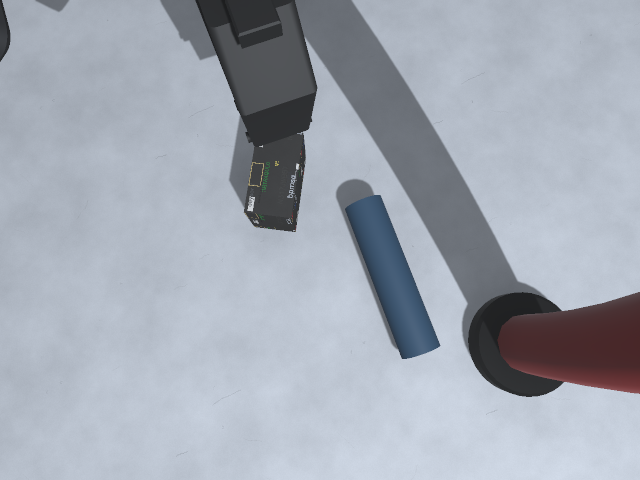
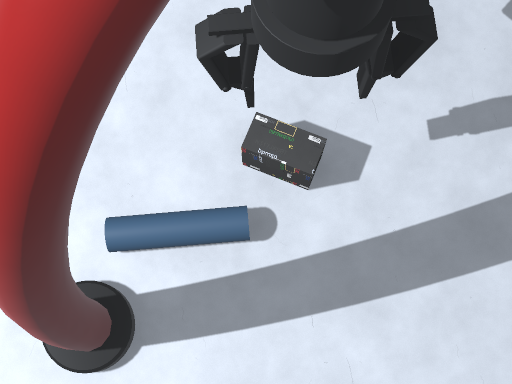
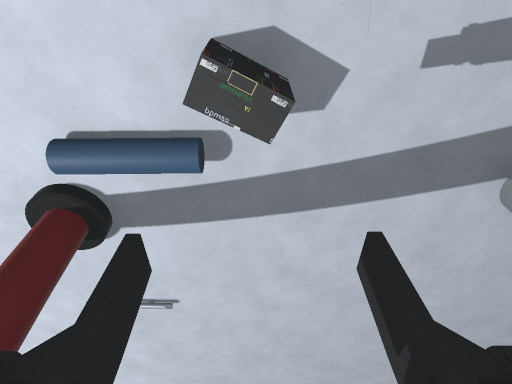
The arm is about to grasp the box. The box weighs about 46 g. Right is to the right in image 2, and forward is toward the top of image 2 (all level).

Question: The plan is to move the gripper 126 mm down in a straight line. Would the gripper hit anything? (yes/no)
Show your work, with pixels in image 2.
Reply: Path of the gripper's tip: (305, 90) to (296, 142)
Height above the table: 205 mm to 79 mm
Nothing is in the way.
Answer: no
